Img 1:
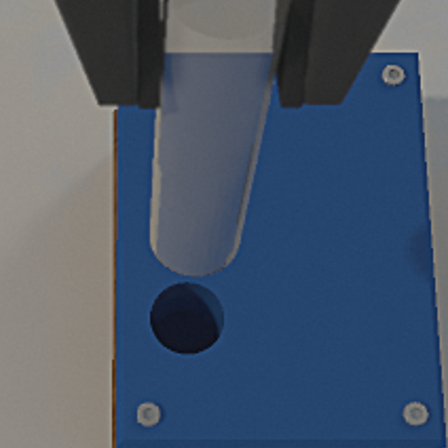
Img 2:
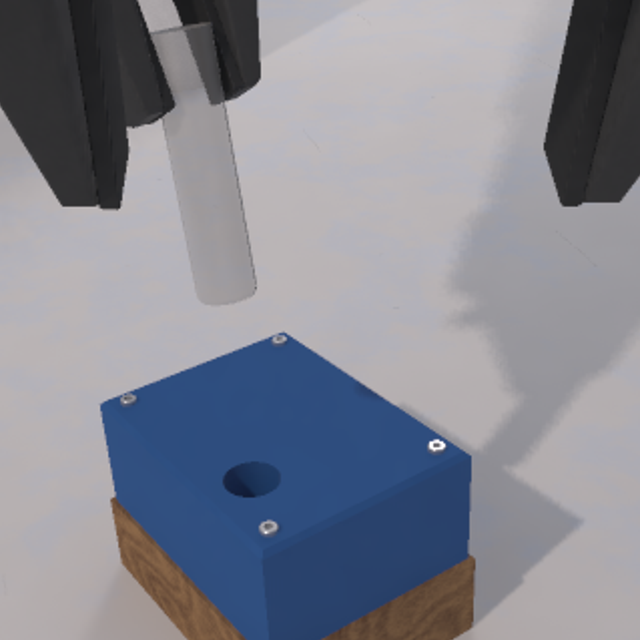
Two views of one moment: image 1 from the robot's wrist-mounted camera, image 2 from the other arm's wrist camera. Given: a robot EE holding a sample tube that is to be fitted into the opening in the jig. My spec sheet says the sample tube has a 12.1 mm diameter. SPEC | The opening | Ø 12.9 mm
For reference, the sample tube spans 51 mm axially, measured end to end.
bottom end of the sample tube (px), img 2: (227, 296)
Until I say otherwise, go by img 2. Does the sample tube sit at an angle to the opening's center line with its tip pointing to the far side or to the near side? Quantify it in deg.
near side, 10°
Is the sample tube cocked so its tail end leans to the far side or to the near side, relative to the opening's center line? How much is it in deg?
far side, 10°
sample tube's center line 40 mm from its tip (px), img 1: (217, 60)
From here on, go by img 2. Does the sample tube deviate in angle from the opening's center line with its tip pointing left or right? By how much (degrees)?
right, 5°
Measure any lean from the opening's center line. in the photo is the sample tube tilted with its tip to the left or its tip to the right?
right
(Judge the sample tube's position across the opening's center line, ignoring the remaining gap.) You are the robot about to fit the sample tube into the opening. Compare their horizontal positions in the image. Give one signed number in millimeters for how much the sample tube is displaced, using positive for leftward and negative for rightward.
+1.4 mm
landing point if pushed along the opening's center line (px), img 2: (245, 479)
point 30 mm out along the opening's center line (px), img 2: (241, 362)
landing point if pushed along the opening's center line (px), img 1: (180, 313)
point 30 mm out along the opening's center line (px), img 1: (196, 273)
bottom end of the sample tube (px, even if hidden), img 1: (194, 239)
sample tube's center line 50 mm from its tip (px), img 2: (179, 36)
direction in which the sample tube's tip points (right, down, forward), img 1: [-0.02, 0.44, 0.90]
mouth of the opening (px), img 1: (187, 318)
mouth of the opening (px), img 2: (252, 479)
